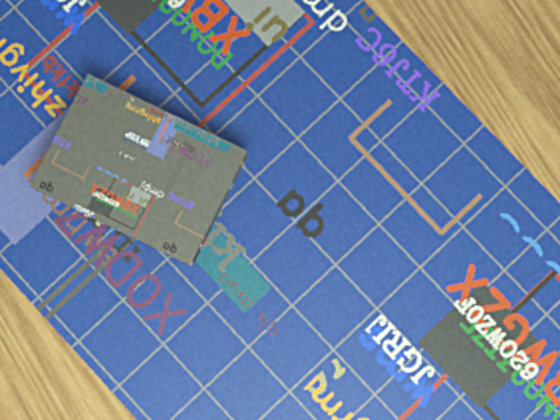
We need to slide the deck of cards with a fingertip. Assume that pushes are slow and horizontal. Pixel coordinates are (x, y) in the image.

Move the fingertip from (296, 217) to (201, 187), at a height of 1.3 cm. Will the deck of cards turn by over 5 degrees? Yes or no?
No

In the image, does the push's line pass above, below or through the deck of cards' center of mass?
Through it

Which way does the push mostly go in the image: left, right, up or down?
left
